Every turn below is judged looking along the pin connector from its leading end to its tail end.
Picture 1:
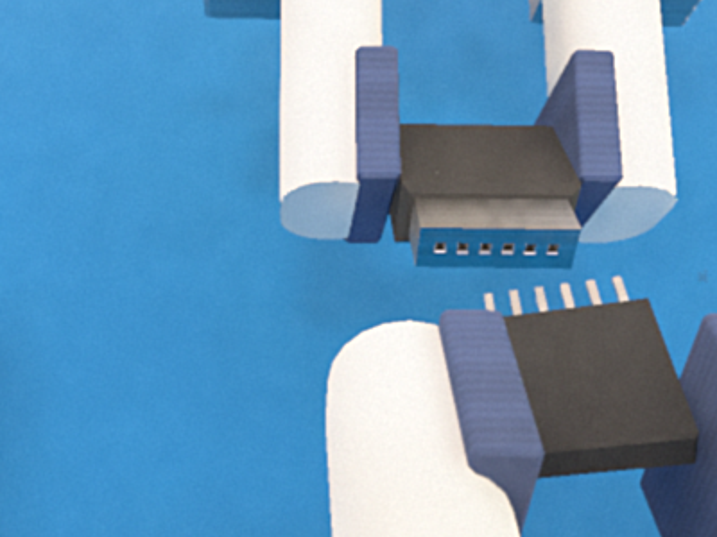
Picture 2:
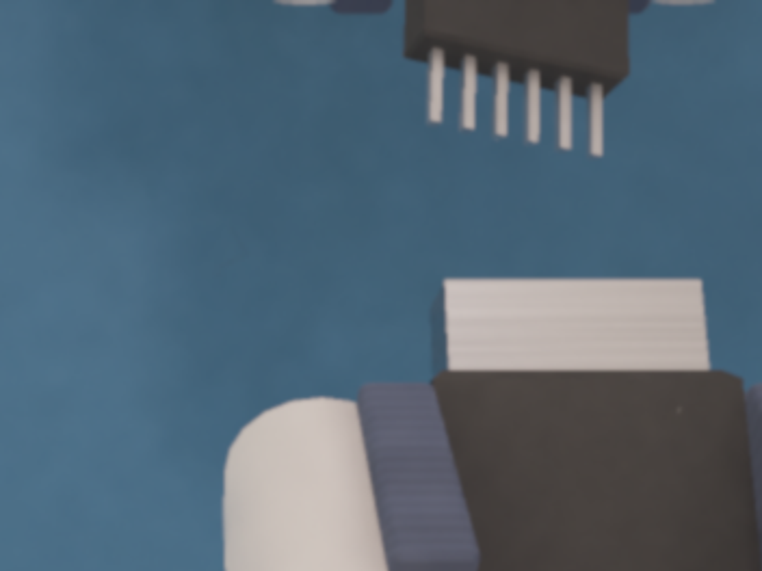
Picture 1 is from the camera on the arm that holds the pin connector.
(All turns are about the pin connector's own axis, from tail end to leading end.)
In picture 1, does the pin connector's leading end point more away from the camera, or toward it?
Away
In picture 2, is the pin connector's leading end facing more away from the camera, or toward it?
Toward
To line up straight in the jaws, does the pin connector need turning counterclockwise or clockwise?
Counterclockwise
